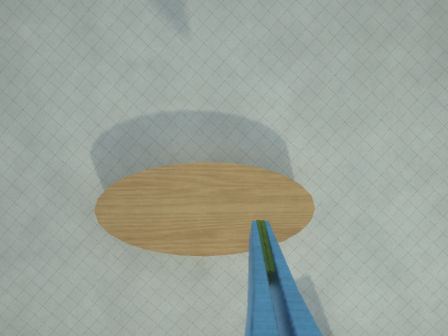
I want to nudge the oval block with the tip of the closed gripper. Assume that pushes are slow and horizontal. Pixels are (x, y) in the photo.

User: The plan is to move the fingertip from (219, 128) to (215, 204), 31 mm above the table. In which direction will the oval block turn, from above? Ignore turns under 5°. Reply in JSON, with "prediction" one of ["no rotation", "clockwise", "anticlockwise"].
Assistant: {"prediction": "clockwise"}
